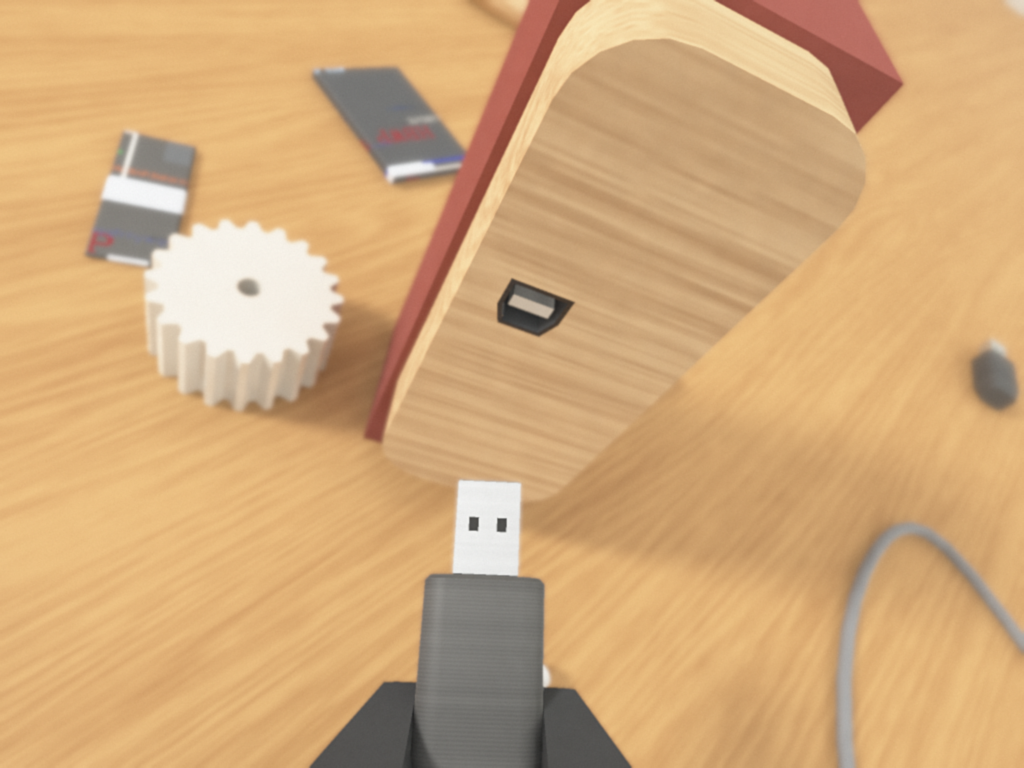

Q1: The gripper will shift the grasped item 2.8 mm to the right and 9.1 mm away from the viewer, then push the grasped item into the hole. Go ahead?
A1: Not yet. That move goes the wrong way. Tilt the grasped item's tail end 4 degrees to the left and 16 degrees toward the viewer, pivoting on its tip. Turn it 19 degrees clockwise, as seen from its tail end. Move the grasped item 2.8 mm to the right and 9.1 mm toward the viewer. Then guide it straight in.
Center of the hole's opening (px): [530, 310]
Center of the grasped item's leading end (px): [489, 486]
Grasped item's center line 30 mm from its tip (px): [477, 738]
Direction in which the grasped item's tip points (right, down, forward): [0.04, -0.93, 0.37]
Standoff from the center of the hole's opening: 24.7 mm
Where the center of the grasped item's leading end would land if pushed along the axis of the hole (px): [507, 348]
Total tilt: 16 degrees
